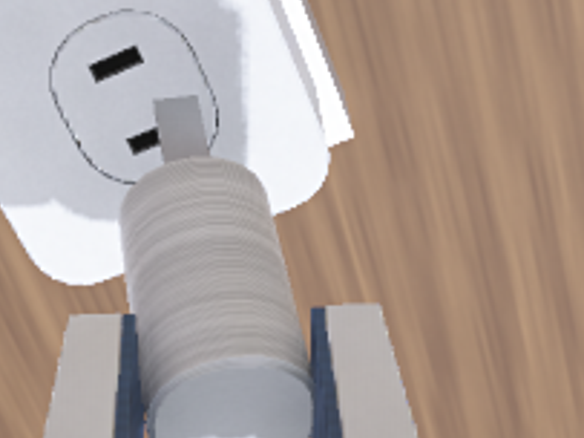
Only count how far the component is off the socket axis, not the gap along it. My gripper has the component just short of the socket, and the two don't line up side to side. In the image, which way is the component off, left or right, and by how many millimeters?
Right, 6.3 mm
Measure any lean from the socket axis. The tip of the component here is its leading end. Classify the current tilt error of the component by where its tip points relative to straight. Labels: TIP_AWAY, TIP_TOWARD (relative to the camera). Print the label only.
TIP_TOWARD
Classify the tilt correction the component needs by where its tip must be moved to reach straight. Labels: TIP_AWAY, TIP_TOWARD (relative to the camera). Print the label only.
TIP_AWAY
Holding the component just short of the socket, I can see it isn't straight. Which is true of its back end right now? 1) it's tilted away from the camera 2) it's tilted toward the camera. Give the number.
1
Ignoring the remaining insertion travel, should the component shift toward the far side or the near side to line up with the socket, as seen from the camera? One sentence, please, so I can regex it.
It should shift toward the near side.
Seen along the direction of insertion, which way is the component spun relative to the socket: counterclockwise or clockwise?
It's spun clockwise.
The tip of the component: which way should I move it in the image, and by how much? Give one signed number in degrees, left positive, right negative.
-9°
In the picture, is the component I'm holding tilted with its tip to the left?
Yes
